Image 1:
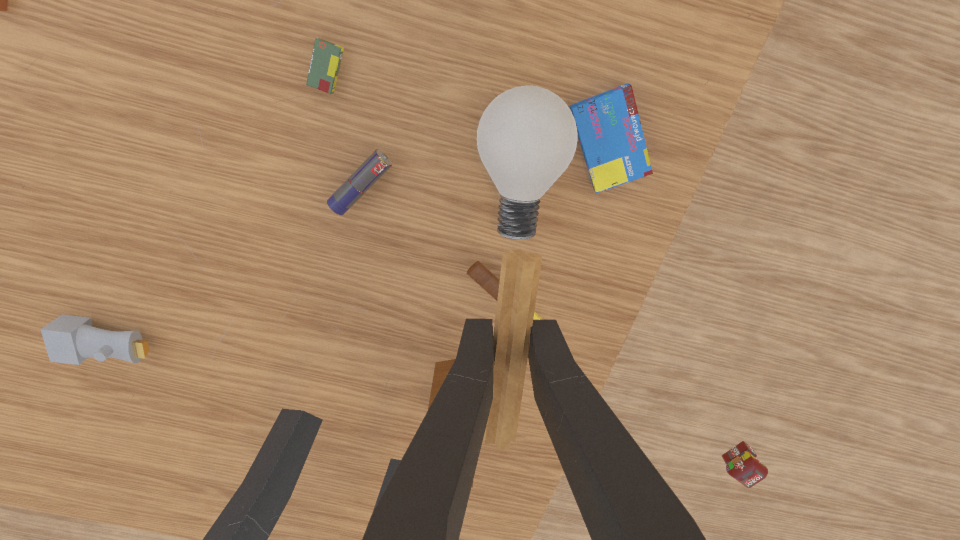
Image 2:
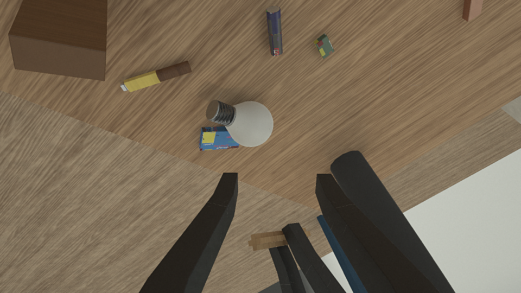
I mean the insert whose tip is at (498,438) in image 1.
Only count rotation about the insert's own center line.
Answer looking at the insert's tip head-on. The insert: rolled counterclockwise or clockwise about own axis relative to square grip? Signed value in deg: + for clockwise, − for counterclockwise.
+17
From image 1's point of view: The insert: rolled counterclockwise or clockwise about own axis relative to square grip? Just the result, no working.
Counterclockwise
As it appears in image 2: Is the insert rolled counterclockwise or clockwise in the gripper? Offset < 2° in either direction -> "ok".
Clockwise
